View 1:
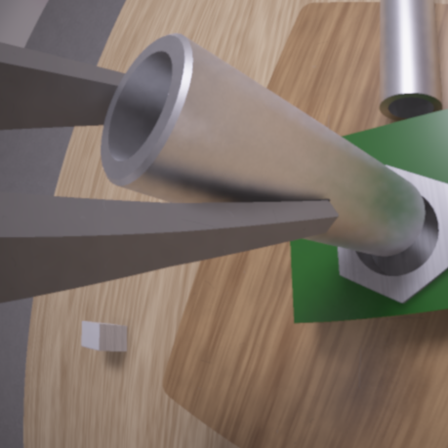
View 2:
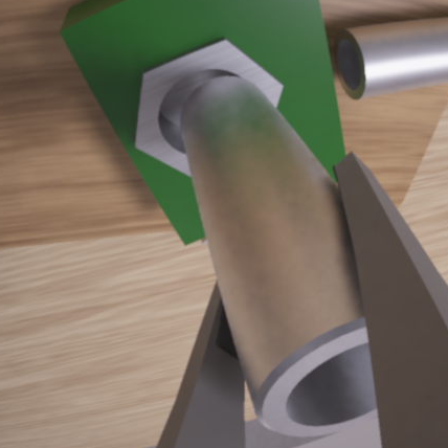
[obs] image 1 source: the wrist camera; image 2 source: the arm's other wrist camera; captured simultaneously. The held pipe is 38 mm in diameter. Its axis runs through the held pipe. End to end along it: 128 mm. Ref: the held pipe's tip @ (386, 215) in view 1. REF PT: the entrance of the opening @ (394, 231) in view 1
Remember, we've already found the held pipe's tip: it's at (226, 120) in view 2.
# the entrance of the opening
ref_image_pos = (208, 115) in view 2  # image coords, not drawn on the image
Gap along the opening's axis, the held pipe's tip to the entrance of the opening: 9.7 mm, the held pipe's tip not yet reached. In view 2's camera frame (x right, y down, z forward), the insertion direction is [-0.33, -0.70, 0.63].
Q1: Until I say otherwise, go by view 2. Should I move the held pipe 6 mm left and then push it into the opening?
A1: Not yet. Swing the held pipe's back end 9° away from the camera, pivoting on its tip. Then make that move, and guide it straight in.
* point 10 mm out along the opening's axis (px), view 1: (388, 227)
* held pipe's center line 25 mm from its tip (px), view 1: (360, 204)
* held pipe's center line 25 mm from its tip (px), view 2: (238, 145)
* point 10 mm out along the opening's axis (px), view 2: (213, 126)
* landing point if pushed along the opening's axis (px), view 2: (221, 109)
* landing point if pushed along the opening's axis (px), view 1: (392, 219)

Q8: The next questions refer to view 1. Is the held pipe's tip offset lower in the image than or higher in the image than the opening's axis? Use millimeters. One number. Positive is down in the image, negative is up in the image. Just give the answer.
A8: -6

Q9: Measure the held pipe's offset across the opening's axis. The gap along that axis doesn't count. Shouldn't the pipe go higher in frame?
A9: No
